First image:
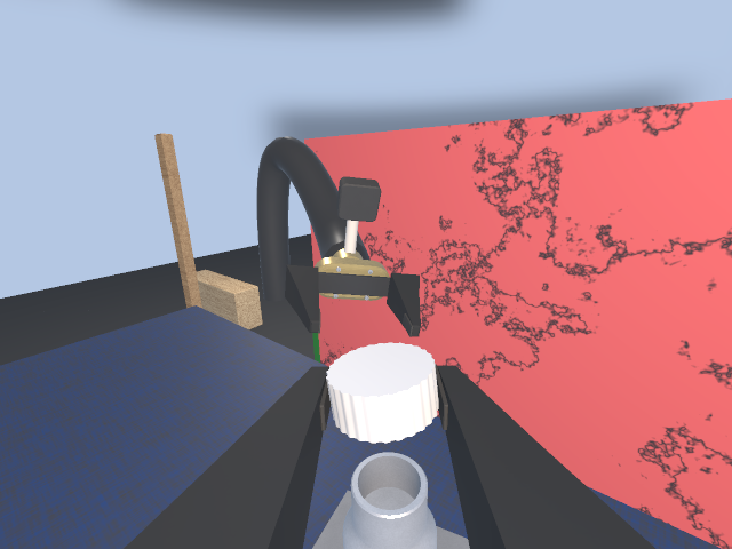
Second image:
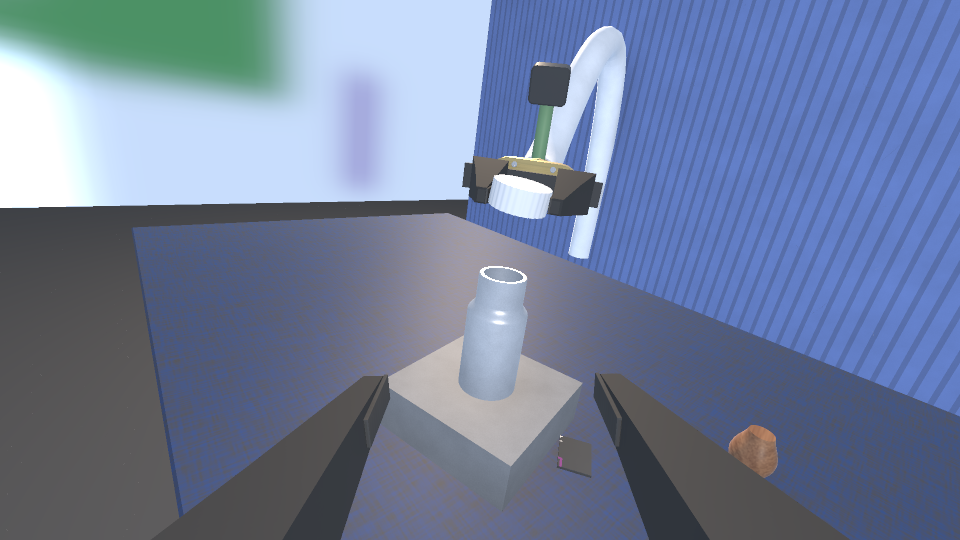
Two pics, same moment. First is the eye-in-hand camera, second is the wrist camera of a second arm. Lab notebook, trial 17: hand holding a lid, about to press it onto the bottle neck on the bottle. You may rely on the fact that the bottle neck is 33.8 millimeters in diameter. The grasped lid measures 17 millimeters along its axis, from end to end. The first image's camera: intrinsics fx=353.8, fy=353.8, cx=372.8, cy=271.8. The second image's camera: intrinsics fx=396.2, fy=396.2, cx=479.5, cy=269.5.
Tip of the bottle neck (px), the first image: (389,480)
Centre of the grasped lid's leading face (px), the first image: (385,406)
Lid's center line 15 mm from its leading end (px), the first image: (380,370)
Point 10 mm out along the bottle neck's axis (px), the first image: (388,462)
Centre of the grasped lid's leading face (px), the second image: (516,207)
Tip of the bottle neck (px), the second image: (503,274)
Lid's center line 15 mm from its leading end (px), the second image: (522,186)
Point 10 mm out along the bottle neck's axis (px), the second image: (505,260)
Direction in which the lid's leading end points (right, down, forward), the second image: [-0.22, 0.88, 0.41]
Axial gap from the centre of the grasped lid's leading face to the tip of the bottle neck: 45.4 mm
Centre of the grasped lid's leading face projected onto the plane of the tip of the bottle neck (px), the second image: (506,270)
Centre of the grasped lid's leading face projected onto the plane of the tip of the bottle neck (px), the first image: (387,498)

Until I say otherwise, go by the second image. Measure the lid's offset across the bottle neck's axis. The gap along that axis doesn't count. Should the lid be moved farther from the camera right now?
No

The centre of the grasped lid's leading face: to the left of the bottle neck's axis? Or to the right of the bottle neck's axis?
Right

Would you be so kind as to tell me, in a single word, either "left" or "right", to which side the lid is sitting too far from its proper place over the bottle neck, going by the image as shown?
right
